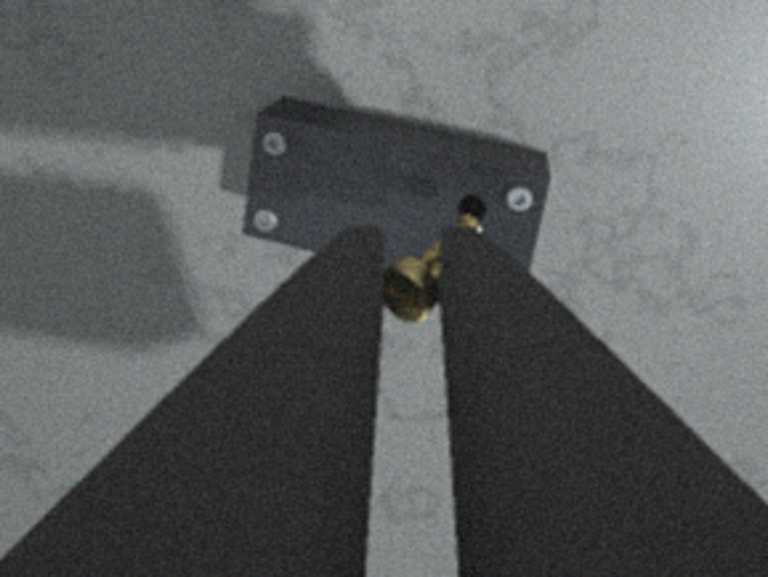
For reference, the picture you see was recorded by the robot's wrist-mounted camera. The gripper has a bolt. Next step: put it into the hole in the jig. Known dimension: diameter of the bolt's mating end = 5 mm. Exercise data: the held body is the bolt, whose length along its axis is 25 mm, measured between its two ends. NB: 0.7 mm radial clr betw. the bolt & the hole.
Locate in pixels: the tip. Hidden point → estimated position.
(469, 228)
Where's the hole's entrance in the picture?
(471, 208)
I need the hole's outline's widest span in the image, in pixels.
30
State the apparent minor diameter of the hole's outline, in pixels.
27
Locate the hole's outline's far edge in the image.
(469, 222)
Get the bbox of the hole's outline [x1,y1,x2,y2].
[457, 194, 486, 222]
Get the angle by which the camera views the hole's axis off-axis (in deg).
25
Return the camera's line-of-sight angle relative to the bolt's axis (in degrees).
36
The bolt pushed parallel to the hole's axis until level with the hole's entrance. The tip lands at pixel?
(473, 203)
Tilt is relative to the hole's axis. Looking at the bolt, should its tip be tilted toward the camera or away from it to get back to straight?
away
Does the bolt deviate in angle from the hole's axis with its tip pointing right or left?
right
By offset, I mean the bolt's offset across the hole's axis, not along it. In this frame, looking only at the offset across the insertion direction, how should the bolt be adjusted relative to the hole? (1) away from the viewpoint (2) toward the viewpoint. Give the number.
1
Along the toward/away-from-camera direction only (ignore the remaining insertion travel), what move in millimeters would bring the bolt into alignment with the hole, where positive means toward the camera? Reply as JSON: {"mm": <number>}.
{"mm": -1.2}
